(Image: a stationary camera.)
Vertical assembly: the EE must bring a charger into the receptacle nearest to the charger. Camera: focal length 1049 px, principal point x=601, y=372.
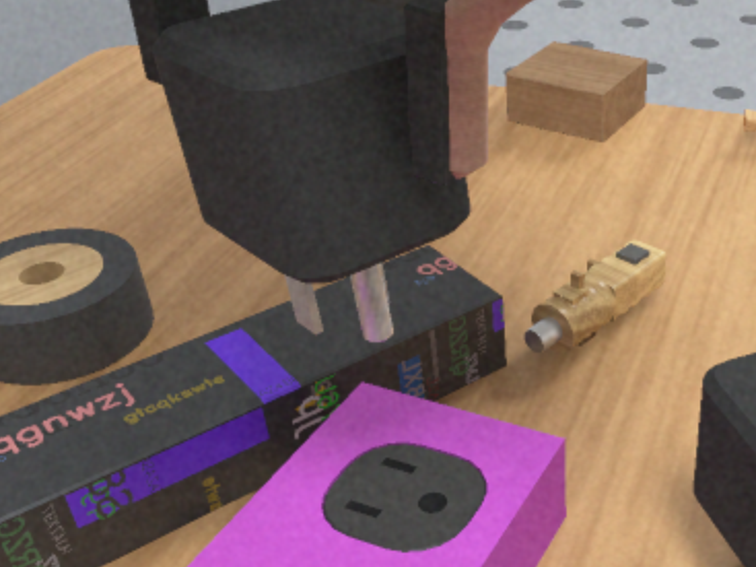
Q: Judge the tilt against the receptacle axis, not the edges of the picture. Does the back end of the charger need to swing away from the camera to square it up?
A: No

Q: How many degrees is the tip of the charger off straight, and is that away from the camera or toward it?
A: 5°, toward the camera

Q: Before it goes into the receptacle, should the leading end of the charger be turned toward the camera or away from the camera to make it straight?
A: away

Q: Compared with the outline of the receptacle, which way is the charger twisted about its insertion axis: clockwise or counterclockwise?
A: It's twisted clockwise.

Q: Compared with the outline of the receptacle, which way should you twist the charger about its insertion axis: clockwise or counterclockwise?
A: Twist it counterclockwise.

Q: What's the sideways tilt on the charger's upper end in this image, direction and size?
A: Left, 3°

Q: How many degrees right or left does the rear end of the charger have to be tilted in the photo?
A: 3° right.

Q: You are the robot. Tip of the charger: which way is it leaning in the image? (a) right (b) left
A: a

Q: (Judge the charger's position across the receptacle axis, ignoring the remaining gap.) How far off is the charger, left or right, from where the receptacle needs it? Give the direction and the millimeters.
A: 3.3 mm left

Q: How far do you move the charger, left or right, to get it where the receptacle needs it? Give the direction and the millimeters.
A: 3.3 mm right
